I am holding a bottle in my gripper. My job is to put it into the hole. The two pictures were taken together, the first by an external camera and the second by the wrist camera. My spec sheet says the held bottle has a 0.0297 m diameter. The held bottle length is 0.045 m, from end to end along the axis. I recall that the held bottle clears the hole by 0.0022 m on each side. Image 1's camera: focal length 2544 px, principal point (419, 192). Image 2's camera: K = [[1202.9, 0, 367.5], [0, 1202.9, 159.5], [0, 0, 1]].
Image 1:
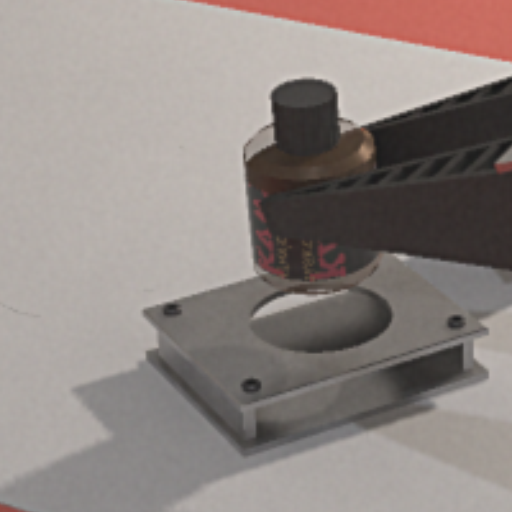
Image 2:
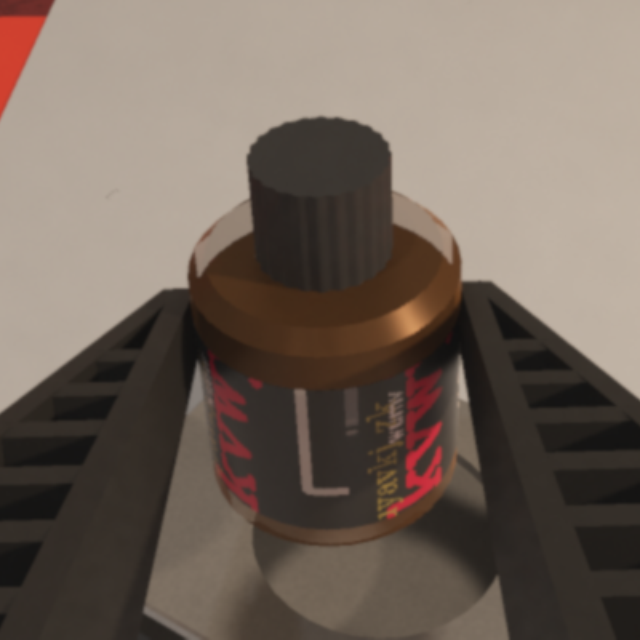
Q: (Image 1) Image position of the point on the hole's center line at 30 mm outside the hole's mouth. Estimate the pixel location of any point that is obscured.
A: (315, 202)

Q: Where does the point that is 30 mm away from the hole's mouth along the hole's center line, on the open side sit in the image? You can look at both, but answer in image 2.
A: (386, 359)

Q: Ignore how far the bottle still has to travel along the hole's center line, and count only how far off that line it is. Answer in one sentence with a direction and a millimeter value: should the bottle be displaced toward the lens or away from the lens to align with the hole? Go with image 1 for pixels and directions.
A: It should be displaced 7.0 mm away from the lens.

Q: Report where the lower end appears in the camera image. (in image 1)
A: (318, 266)

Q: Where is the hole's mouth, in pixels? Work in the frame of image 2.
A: (378, 524)

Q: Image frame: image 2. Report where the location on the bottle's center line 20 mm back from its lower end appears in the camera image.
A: (328, 335)

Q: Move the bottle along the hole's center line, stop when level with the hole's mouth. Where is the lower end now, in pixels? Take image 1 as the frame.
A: (321, 331)

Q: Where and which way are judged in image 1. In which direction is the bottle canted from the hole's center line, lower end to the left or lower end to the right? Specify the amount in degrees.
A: 2 deg right

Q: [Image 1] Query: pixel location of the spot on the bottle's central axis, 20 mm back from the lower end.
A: (311, 190)

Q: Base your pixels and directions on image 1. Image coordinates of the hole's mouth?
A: (320, 316)

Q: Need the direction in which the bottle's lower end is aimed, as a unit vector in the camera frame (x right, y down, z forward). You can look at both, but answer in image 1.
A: [0.05, 0.88, 0.48]

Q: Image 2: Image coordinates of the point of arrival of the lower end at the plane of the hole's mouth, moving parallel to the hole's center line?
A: (334, 547)

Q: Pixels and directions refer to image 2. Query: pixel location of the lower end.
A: (335, 457)

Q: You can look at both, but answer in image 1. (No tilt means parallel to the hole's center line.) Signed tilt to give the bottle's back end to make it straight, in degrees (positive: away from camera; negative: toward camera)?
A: +2°
